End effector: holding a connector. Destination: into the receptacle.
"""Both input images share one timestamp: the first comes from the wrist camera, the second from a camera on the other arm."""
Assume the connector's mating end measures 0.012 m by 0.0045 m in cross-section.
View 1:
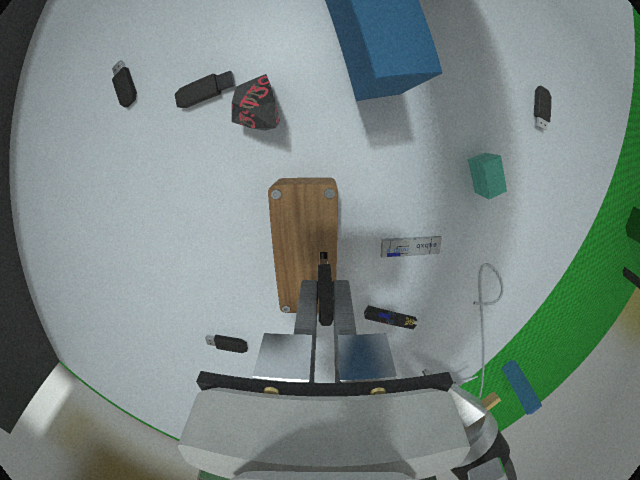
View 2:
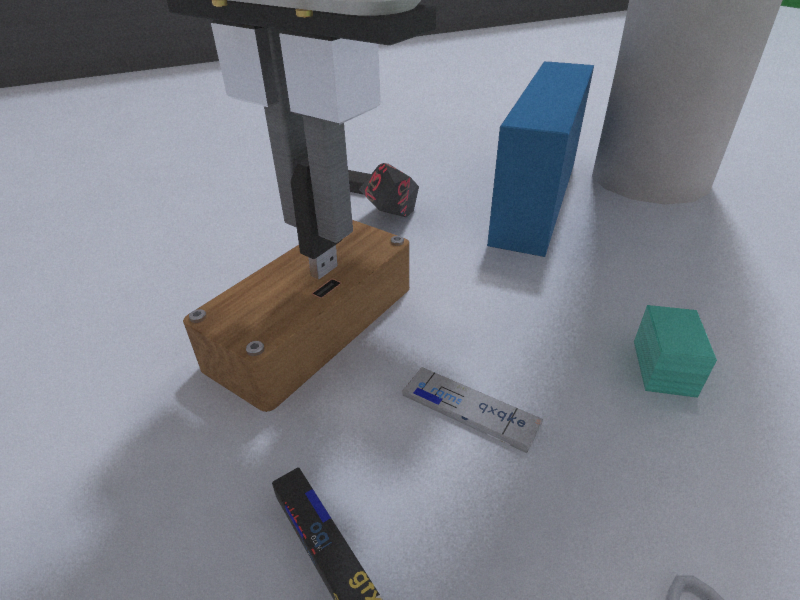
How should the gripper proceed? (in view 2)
It's lined up and straight, so push it straight in.
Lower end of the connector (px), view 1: x=323, y=266
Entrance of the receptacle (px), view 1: x=323, y=260
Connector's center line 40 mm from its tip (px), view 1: x=325, y=305
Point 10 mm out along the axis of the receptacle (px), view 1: x=323, y=267
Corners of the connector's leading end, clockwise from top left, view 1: x=320, y=258, x=327, y=258, x=327, y=274, x=320, y=274
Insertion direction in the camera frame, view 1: [0.02, -0.40, 0.91]
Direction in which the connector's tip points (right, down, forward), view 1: [-0.01, -0.41, 0.91]
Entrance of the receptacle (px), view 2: x=326, y=288
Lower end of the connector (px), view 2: x=324, y=271
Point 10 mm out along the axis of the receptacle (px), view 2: x=324, y=268
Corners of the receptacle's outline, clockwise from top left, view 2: x=312, y=293, x=332, y=279, x=341, y=282, x=321, y=297
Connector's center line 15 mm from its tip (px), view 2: x=321, y=240
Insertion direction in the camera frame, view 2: [0.01, 0.79, 0.62]
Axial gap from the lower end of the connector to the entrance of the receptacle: 9.0 mm
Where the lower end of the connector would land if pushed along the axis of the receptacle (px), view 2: x=326, y=288
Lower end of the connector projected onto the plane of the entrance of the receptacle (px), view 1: x=323, y=260
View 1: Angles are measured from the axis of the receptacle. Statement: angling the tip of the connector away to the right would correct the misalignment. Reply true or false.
true
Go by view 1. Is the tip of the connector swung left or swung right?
It's swung left.
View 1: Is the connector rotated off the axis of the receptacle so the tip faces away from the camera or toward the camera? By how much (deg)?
0 degrees
